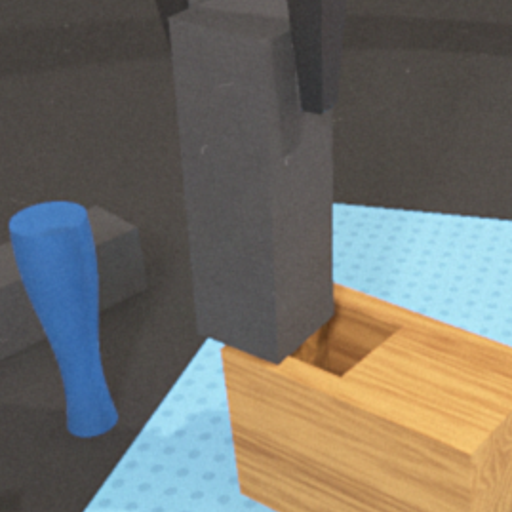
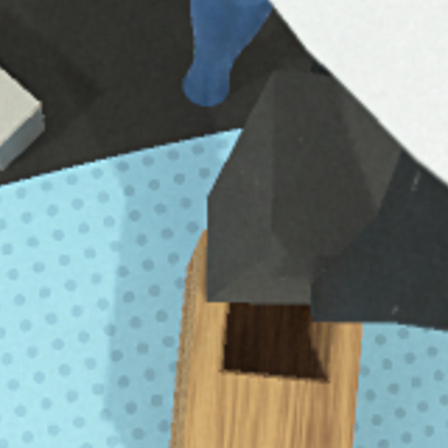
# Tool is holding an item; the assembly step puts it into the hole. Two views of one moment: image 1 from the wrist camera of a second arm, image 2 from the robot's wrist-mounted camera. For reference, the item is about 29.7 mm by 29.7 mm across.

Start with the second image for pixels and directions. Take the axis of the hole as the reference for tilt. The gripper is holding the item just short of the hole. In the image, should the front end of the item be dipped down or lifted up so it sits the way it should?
down
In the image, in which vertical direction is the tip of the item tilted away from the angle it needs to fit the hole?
Up
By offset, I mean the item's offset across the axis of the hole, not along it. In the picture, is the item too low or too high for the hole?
It's too high in the picture.
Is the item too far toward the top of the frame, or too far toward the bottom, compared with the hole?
Too far toward the top
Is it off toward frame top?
Yes
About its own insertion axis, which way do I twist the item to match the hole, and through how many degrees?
Clockwise, through 5 degrees.
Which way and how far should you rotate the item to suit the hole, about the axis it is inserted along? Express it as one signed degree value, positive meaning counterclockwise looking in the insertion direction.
-5°
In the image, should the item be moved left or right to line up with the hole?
Right
